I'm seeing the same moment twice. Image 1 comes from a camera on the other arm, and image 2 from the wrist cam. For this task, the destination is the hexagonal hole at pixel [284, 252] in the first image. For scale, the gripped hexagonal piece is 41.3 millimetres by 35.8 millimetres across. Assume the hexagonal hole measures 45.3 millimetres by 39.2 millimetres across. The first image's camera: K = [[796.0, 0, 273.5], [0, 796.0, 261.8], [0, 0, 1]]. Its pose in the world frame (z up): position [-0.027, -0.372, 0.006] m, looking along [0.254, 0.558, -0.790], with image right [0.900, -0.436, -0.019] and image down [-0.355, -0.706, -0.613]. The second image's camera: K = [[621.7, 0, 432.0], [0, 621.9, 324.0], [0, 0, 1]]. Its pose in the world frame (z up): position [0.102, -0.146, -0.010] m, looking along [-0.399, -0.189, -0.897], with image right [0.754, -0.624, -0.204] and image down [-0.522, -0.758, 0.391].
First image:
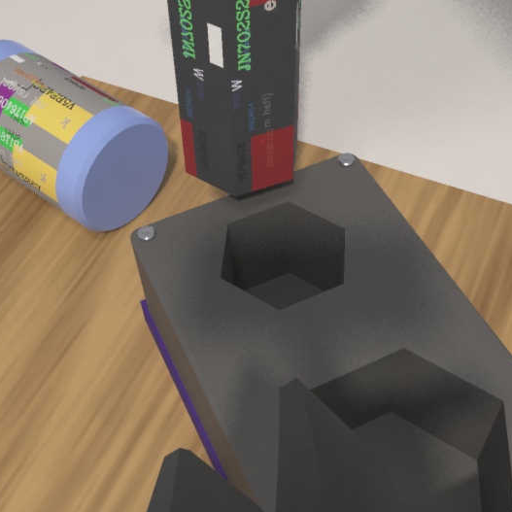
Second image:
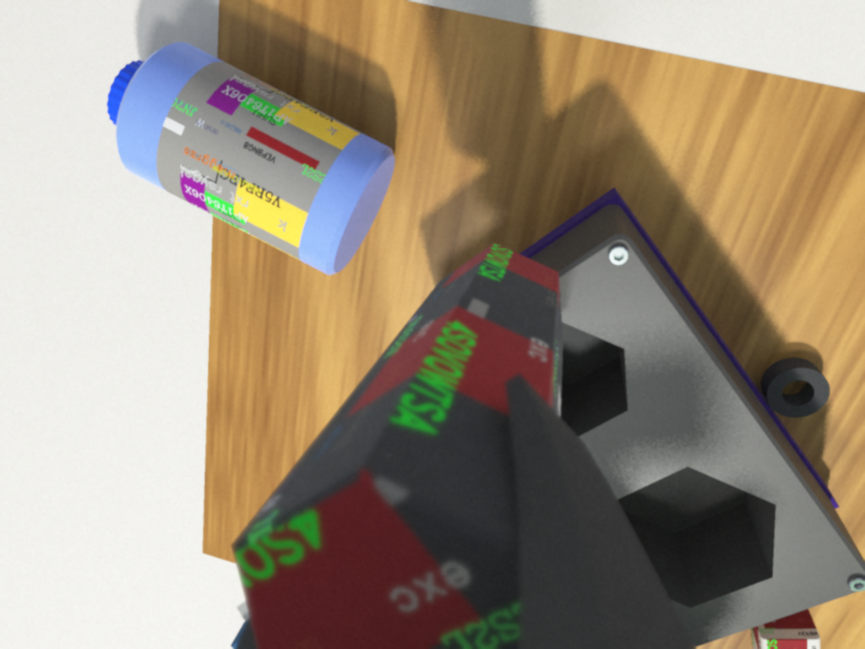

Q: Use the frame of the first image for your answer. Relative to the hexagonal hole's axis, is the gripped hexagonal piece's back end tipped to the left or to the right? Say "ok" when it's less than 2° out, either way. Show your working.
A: Leading end at [242, 157]
50 mm back along its center line: [237, 26]
If it were straight, that would be at [234, 34]
The difference has a component of 3.6 px to the right
At about 3.41 px/mm, that's 3.6 / 3.41 = 1.1 mm
Its back end leans asin(1.1 / 50) = 1° that way, so its leading end points to the left
Answer: ok
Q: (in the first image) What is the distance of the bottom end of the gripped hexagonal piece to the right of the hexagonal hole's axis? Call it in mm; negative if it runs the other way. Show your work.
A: Leading end at [242, 157], hexagonal hole at [284, 252]
Gap along the axis ≈ 10.6 mm
Pushed straight in, it lands at [244, 179]
Its miss has a component of 36.4 px to the left
Scale that way ≈ 2.95 px/mm
Offset = 36.4 / 2.95 = 12.3 mm
Answer: -12.3
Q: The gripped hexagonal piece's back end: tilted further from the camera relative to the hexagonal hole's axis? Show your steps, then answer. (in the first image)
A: If it were straight, the gripped hexagonal piece would be seen about 45° from end-on
It's seen about 50° from end-on
Its back end leans 50 - 45 = 5° further from the camera, so its leading end points nearer to the camera
Answer: yes
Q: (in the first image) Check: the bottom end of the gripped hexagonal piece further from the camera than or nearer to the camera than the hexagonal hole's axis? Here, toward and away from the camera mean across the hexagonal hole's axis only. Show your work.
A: The first image: leading end at [242, 157], hexagonal hole at [284, 252]
The second image: leading end at [501, 308], hexagonal hole at [564, 383]
Let g be the gap along the axis, d the offset away from the first image's camera, and s the offset to the right in the first image
s ≈ -12.3 mm
In the first image it looks 32.7 mm out along the axis: 0.62 g + 0.78 d + 0.03 s = 32.7
In the second image it looks -21.7 mm out along the axis: 0.47 g - 0.86 d - 0.19 s = -21.7
Solving: g = 10.8 mm, d = 33.8 mm
Answer: further
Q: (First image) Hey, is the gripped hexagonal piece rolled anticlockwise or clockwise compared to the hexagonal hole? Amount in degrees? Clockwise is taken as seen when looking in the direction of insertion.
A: clockwise, 1°
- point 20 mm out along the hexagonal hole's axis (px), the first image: [283, 212]
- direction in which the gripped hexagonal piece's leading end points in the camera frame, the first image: [0.00, 0.68, 0.74]
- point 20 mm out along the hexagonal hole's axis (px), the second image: [563, 414]
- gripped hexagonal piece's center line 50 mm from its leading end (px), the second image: [479, 371]
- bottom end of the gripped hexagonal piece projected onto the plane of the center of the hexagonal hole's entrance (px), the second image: [504, 296]
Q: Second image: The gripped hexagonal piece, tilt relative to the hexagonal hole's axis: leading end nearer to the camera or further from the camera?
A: further
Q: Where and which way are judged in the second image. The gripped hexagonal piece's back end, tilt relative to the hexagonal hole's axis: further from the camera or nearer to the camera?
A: nearer
